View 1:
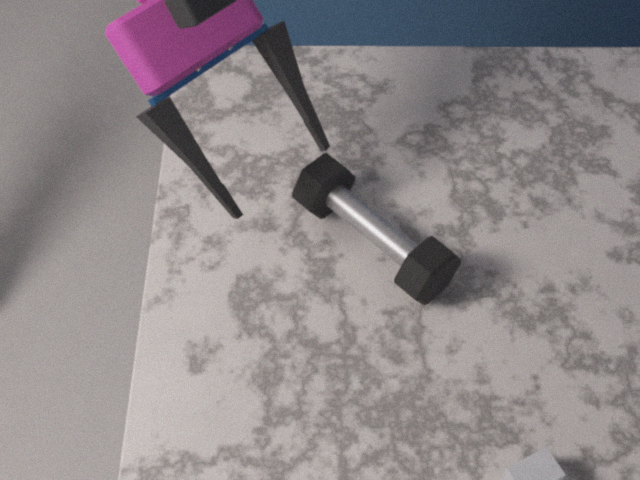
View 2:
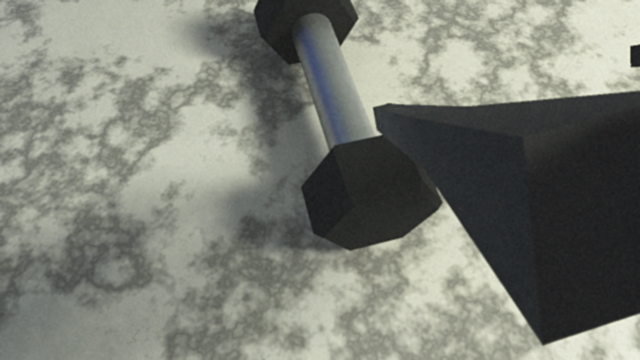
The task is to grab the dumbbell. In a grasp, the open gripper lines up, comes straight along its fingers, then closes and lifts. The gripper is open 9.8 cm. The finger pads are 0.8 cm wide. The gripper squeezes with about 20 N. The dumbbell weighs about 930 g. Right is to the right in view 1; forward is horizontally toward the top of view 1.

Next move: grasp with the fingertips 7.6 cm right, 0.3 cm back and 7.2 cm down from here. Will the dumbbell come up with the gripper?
Yes.
